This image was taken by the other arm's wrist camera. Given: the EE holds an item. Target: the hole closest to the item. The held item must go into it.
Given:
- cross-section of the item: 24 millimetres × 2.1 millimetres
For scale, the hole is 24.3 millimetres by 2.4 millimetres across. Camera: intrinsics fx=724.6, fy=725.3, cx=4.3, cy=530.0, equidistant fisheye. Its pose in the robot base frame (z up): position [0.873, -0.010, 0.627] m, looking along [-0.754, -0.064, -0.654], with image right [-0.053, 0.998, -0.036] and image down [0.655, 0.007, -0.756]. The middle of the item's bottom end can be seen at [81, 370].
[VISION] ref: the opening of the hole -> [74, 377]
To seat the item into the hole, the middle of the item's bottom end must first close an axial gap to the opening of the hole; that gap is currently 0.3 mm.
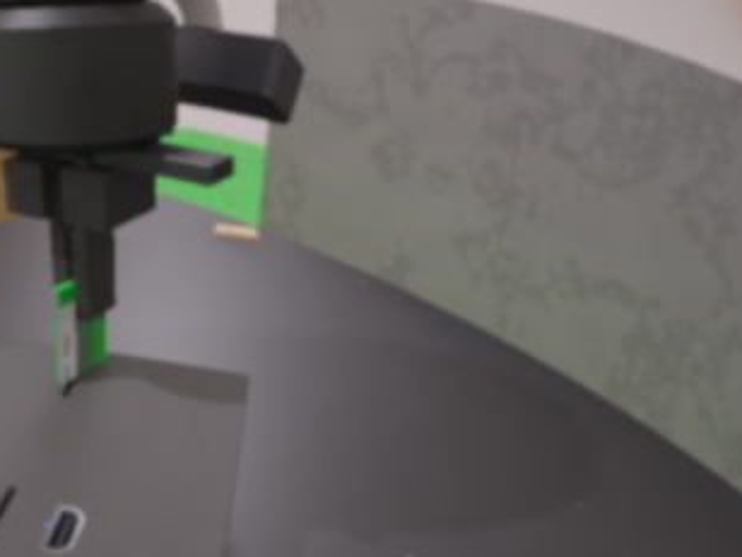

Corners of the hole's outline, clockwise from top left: [80, 360], [87, 361], [67, 396], [60, 395]
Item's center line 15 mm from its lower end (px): [81, 328]

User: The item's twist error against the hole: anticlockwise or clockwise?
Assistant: The twist error is clockwise.
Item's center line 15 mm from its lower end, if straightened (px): [82, 328]

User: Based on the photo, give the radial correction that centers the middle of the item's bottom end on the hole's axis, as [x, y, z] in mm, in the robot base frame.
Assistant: [4.4, -2.6, 0.0]

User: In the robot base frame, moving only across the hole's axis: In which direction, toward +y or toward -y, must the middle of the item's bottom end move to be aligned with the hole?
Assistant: -y

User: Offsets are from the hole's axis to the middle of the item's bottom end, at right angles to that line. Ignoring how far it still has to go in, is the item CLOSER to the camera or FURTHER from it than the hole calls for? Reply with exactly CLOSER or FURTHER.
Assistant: FURTHER

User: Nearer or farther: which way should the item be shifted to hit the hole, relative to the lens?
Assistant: Nearer

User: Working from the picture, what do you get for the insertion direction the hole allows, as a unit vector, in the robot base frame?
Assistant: [0.00, 0.00, -1.00]

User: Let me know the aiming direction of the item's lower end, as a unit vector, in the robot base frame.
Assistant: [0.01, 0.03, -1.00]

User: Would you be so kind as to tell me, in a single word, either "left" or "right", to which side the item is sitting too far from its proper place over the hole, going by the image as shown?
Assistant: right

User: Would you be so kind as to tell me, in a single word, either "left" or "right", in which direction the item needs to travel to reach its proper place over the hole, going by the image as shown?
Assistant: left
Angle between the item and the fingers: 5 degrees
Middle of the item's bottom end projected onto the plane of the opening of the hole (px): [81, 371]
